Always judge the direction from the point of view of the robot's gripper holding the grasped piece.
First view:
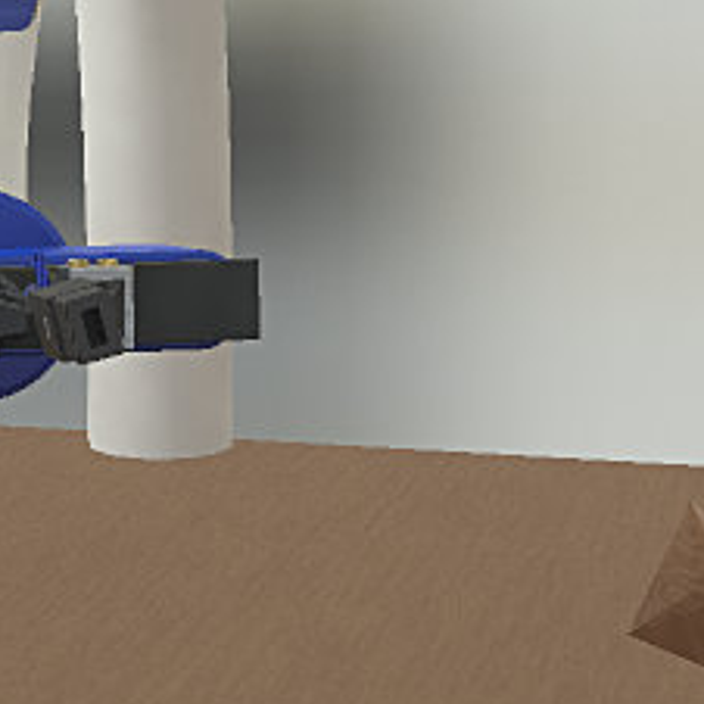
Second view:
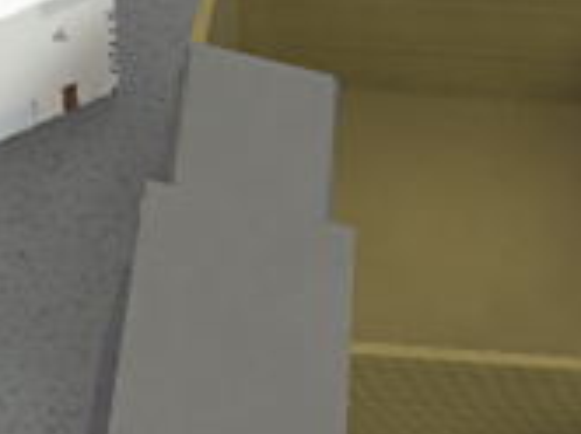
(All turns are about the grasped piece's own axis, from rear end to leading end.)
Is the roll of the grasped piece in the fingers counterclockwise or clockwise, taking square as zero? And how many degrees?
Clockwise, 14.3°
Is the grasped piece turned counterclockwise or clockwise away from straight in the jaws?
Clockwise
